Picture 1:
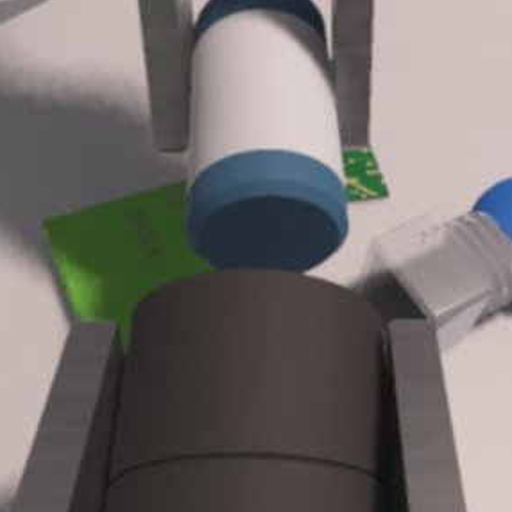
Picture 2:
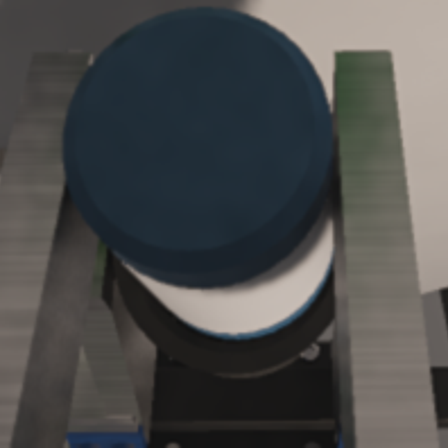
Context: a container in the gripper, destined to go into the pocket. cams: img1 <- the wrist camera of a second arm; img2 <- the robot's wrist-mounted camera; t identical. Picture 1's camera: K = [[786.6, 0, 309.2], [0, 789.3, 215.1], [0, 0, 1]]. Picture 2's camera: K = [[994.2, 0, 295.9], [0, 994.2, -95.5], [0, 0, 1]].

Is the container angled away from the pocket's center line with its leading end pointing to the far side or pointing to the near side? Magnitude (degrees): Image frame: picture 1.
Near side, 4.3°
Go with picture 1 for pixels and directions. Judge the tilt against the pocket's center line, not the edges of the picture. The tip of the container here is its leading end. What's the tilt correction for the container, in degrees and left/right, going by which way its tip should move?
3.4° left
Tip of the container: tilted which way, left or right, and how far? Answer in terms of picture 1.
3.4° to the right
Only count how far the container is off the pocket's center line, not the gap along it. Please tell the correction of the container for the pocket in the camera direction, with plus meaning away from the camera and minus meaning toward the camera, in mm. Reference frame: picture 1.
+2.3 mm
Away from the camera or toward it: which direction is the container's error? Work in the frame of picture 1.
Toward the camera.
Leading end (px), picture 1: (268, 240)
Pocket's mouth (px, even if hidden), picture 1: (258, 330)
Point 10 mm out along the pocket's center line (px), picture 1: (259, 281)
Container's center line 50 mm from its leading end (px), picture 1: (261, 62)
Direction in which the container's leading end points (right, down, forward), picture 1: [0.06, 0.79, -0.61]
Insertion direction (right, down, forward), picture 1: [0.00, 0.83, -0.55]
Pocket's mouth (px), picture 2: (235, 239)
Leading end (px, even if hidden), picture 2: (241, 238)
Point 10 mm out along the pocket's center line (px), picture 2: (234, 231)
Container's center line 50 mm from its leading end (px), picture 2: (206, 153)
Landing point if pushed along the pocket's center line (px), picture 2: (243, 252)
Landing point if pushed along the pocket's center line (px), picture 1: (265, 325)
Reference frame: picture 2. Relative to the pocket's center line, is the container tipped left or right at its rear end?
Left
